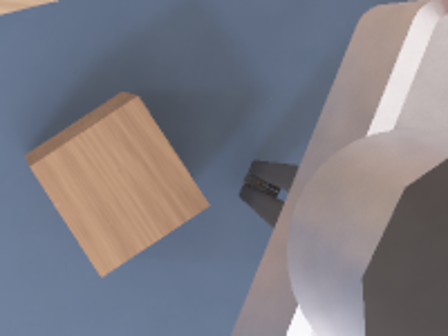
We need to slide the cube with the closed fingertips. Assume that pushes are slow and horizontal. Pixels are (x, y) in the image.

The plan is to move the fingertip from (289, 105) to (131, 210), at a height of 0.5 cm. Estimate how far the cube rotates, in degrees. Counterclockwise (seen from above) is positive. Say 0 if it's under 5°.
-41
